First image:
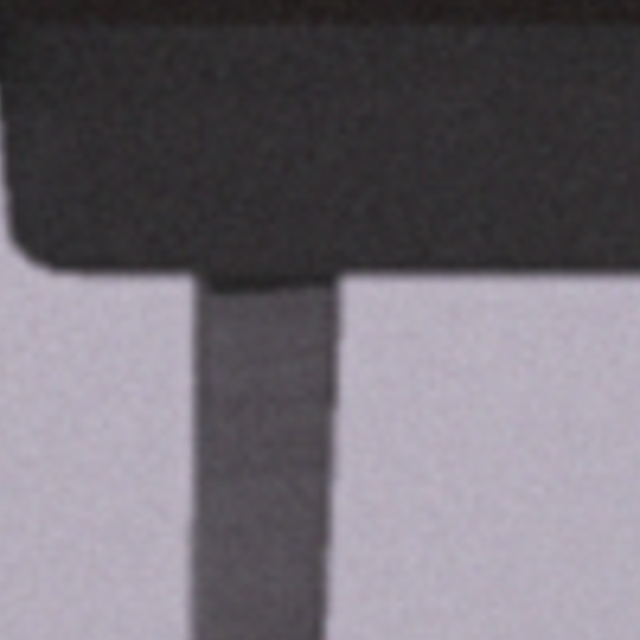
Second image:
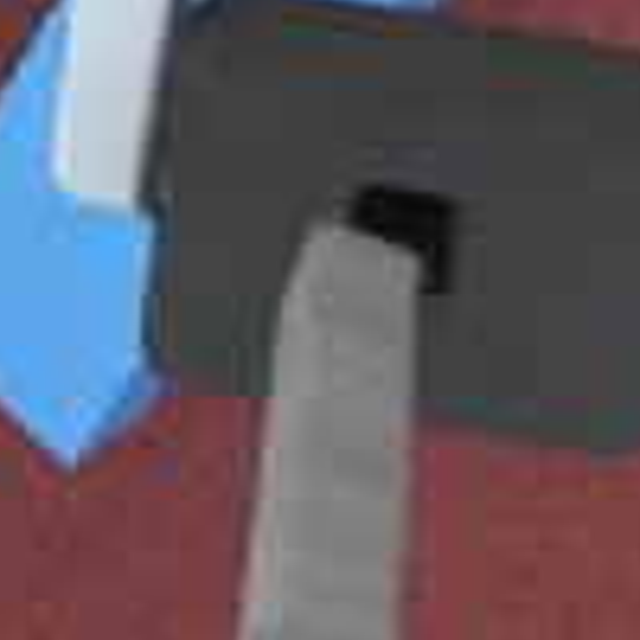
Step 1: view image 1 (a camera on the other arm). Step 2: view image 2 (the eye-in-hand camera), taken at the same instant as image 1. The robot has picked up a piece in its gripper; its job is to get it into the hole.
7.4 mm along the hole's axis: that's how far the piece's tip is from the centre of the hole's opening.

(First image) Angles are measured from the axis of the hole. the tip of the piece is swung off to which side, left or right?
right

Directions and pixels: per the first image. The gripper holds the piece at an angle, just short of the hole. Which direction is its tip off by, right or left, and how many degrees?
Right, 2 degrees

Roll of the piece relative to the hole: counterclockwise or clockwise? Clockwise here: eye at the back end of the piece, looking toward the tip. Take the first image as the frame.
clockwise

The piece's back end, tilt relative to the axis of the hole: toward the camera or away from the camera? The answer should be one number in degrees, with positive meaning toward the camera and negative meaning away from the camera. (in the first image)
1
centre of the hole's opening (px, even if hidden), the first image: (336, 147)
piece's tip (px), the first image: (267, 243)
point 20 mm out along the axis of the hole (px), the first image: (339, 397)
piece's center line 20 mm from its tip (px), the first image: (260, 487)
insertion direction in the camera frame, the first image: [0.00, -0.84, -0.54]
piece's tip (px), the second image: (350, 283)
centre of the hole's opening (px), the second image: (404, 242)
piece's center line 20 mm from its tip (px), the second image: (337, 428)
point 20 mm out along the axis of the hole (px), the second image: (407, 386)
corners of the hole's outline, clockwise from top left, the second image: (358, 181), (473, 201), (449, 302), (336, 282)
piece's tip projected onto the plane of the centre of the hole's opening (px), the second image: (350, 233)
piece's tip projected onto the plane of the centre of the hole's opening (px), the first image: (264, 147)

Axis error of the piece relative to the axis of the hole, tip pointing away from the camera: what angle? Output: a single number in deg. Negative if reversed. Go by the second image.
2

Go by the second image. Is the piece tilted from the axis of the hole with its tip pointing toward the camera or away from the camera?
away
